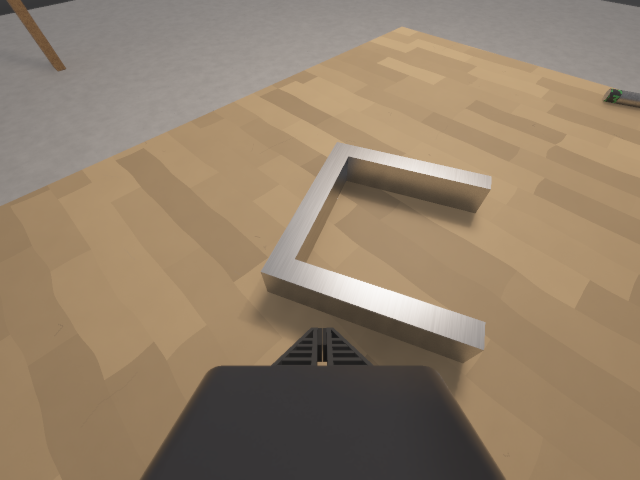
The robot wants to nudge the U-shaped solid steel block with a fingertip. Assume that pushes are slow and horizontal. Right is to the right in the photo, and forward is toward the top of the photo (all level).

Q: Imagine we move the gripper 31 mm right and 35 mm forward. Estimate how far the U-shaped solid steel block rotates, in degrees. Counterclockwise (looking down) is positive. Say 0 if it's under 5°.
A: 8

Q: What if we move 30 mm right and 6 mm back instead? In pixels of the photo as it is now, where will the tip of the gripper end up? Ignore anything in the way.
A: (376, 346)
